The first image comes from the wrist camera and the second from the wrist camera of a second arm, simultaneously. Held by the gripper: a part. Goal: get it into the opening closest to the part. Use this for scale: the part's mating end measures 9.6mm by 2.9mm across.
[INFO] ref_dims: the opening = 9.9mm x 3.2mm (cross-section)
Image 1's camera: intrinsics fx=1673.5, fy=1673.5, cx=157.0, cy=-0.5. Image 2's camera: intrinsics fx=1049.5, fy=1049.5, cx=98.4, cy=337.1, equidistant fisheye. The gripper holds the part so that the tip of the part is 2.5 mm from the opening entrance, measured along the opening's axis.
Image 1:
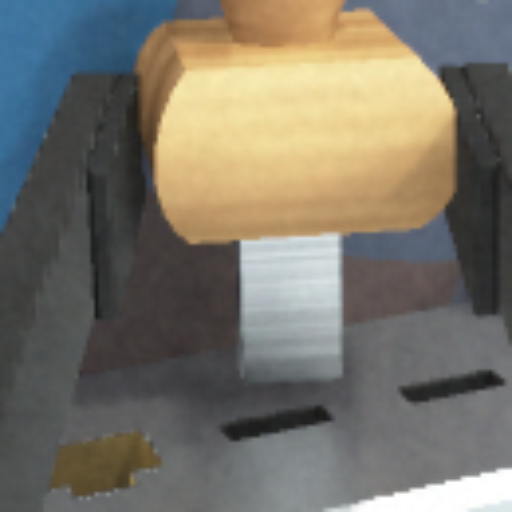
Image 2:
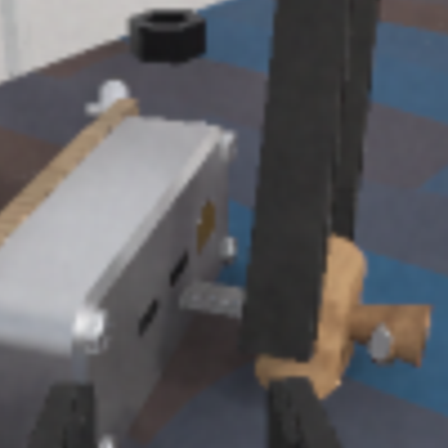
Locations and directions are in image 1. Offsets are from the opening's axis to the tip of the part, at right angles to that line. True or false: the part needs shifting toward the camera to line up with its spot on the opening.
True
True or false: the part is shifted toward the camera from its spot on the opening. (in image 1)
False
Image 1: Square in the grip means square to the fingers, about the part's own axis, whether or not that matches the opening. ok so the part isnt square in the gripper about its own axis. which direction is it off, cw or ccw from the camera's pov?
ccw
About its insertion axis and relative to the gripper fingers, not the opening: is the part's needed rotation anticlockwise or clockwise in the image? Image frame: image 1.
clockwise
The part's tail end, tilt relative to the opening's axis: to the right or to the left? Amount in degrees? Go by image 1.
0°
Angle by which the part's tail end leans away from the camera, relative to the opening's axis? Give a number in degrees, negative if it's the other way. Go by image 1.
1
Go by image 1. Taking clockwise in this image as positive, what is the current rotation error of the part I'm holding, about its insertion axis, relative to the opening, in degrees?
+14°
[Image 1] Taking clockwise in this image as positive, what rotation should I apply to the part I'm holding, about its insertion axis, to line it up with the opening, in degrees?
-14°
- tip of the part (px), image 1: [290, 375]
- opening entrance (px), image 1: [276, 422]
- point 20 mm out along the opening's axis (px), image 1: [270, 218]
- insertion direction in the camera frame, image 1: [0.04, 0.98, 0.22]
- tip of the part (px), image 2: [187, 293]
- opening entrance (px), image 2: [179, 268]
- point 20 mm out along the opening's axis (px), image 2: [277, 283]
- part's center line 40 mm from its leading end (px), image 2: [388, 328]
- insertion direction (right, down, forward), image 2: [-0.93, -0.16, 0.34]
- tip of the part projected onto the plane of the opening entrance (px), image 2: [175, 291]
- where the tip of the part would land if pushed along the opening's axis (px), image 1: [291, 400]
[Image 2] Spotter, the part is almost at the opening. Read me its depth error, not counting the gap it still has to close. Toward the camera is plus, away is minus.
+1 mm
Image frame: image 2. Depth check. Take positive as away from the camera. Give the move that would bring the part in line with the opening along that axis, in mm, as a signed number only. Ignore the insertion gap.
+1
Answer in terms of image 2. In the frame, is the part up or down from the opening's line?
It's down from the line in the frame.
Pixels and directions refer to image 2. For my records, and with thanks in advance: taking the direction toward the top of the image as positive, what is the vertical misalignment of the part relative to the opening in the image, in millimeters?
-5 mm
